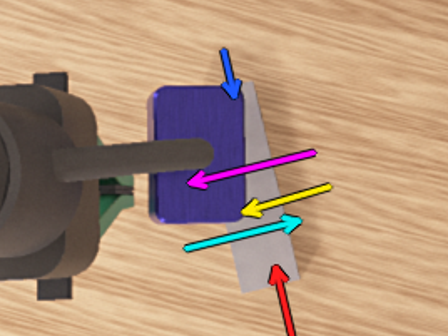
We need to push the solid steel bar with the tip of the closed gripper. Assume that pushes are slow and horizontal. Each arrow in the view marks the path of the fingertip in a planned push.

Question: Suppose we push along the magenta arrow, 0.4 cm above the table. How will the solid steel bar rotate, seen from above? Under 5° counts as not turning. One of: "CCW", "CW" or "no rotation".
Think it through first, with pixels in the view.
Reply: The push goes from (313, 152) to (190, 183).
In the view, it goes mostly left.
The center of mass is at (248, 186).
The push's line passes above the center of mass.
Pushing left, above the center of mass, turns it counterclockwise.
Answer: CCW
